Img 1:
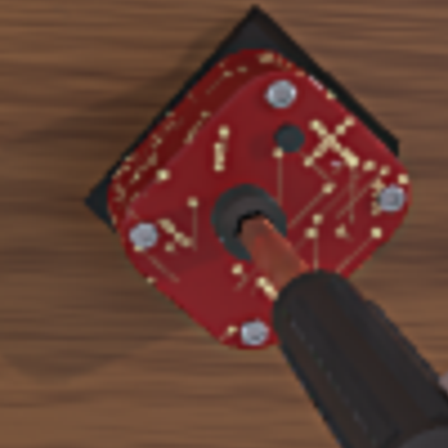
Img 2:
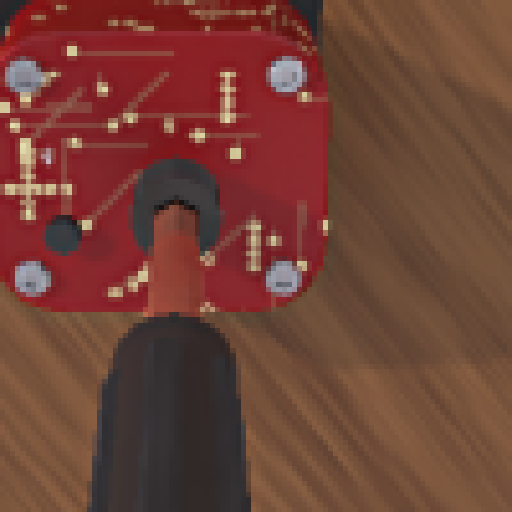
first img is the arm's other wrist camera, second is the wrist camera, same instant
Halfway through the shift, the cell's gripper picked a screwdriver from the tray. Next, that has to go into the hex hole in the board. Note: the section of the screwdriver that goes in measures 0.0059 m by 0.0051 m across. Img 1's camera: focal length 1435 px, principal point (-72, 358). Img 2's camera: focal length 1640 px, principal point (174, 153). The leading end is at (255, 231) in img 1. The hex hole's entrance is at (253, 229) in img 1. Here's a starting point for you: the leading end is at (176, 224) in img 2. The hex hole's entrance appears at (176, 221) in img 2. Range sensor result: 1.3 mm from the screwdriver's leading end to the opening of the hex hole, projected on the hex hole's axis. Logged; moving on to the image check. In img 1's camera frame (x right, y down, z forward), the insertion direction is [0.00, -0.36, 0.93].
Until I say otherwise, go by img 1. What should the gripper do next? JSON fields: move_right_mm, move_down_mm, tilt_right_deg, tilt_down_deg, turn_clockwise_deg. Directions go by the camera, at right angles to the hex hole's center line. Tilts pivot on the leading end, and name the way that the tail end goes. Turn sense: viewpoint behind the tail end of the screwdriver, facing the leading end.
{"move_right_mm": -0.1, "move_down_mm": -0.1, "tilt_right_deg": 0, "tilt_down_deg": 0, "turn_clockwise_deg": 0}
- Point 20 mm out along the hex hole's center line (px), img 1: (280, 265)
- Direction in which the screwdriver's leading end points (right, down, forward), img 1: [0.00, -0.36, 0.93]
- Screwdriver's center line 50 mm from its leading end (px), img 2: (172, 421)
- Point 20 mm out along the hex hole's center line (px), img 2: (175, 287)
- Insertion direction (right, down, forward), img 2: [0.01, -0.32, 0.95]
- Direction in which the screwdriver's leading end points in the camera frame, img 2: [0.01, -0.32, 0.95]
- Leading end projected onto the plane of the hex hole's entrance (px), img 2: (176, 220)
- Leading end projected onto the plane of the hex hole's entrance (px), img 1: (254, 229)
